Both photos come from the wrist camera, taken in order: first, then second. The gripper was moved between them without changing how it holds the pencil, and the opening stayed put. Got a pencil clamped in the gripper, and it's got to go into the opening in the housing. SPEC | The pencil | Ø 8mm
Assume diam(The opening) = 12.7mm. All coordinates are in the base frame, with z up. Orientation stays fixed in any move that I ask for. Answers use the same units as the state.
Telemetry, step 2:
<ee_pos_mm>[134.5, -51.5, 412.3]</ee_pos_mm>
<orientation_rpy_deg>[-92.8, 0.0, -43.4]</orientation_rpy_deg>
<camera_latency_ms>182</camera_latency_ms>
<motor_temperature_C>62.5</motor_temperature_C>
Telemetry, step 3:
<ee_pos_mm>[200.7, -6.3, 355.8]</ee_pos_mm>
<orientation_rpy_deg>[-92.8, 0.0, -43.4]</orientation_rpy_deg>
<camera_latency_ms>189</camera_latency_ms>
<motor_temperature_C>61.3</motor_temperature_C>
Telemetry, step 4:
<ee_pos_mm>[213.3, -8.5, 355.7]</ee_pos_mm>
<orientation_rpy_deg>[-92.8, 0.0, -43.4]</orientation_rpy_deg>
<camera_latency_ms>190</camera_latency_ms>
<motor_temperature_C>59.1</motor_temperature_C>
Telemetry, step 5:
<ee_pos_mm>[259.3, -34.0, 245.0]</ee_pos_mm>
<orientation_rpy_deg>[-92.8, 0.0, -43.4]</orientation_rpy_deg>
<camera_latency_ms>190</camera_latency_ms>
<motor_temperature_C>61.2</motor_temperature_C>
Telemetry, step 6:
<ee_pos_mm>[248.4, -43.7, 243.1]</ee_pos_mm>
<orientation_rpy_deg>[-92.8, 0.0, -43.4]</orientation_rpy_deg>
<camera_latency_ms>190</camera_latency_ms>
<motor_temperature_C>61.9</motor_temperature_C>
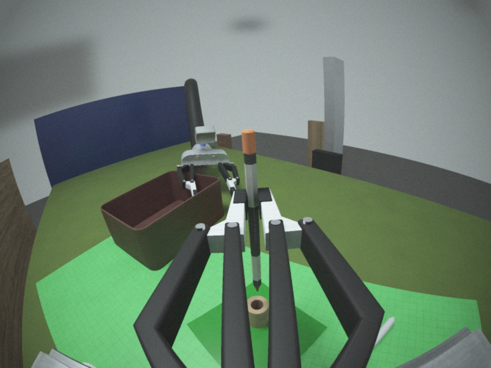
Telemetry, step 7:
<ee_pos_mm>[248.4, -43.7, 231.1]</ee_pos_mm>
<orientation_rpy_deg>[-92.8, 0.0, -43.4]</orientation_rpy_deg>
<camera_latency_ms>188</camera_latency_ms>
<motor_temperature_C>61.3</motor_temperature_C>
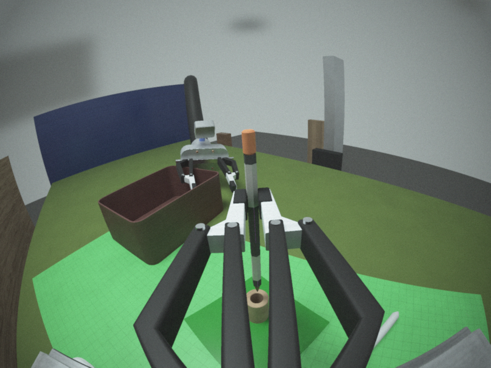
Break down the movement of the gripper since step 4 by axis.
[35.1, -35.2, -124.6]
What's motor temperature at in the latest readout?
61.3 C
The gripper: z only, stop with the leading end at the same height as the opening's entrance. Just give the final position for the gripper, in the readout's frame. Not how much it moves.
[248.4, -43.7, 219.9]
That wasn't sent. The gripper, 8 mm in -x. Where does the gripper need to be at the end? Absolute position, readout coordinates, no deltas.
[240.4, -43.7, 231.1]
